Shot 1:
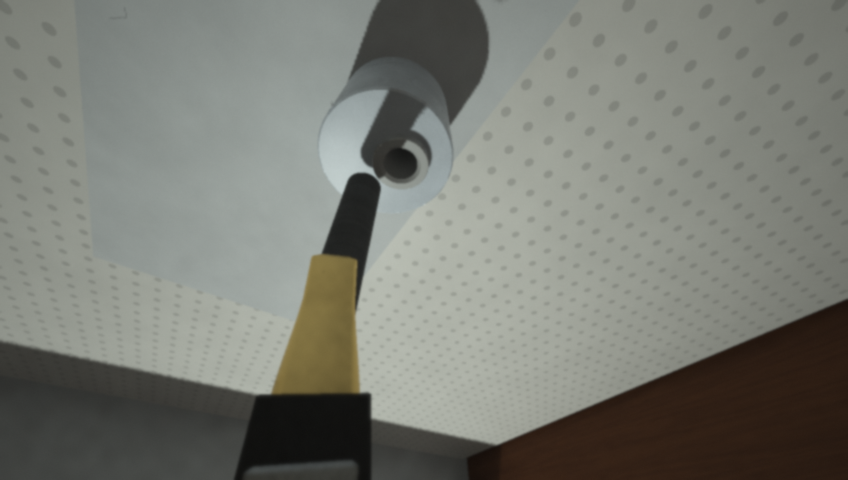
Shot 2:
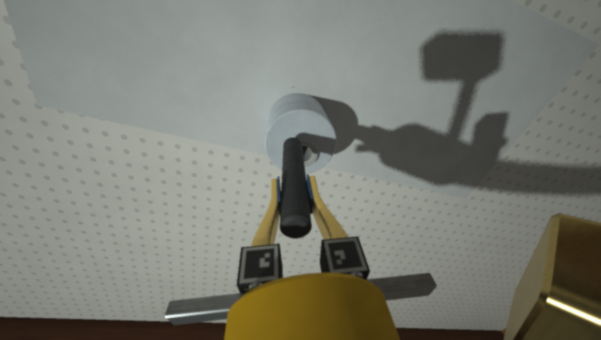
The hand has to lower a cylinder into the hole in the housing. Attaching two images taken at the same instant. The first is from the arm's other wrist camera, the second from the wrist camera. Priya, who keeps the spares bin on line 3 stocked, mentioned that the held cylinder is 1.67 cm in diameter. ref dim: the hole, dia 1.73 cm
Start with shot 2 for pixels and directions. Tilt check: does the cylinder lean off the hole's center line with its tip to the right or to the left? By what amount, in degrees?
Right, 2°
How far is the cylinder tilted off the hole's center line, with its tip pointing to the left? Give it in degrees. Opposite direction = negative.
-2
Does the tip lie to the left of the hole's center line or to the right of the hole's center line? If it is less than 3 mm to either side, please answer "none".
Left
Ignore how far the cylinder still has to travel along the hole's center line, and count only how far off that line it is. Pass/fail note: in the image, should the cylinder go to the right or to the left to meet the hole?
To the right
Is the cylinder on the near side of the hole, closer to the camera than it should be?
Yes
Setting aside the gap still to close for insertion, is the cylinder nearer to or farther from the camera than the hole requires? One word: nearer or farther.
nearer
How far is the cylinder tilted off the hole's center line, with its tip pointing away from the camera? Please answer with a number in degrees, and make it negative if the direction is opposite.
0
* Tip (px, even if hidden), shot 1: (364, 185)
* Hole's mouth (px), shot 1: (400, 165)
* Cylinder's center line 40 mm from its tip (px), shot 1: (348, 241)
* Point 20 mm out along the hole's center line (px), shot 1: (397, 187)
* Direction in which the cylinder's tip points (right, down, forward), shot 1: [0.01, -0.68, 0.73]
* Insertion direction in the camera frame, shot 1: [0.00, -0.66, 0.75]
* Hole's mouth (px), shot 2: (303, 154)
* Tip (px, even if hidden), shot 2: (292, 145)
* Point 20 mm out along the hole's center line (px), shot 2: (305, 165)
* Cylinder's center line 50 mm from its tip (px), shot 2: (293, 177)
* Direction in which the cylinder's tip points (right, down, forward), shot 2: [-0.05, -0.53, 0.84]
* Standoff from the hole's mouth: 9 mm
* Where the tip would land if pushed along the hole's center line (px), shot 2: (292, 140)
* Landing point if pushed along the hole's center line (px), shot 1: (367, 175)
